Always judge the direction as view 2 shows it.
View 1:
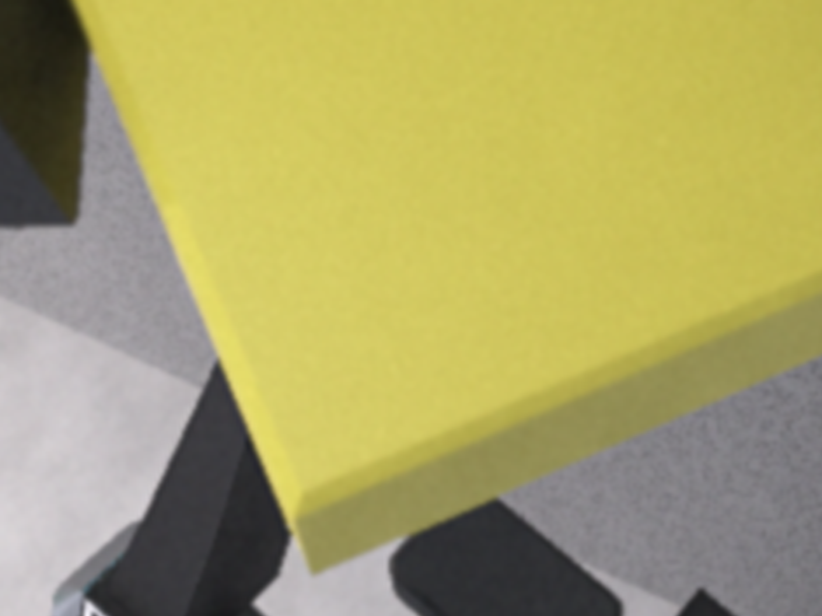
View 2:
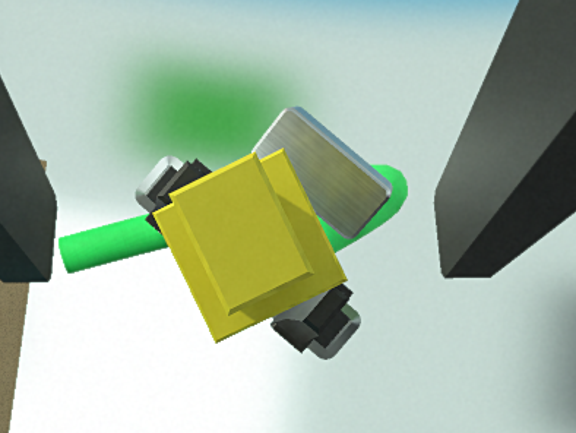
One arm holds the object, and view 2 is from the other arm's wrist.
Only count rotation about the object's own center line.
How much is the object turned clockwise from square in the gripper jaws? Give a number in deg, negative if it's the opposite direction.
24
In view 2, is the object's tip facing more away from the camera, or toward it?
Toward
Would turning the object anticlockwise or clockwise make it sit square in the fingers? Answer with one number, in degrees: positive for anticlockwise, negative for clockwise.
24
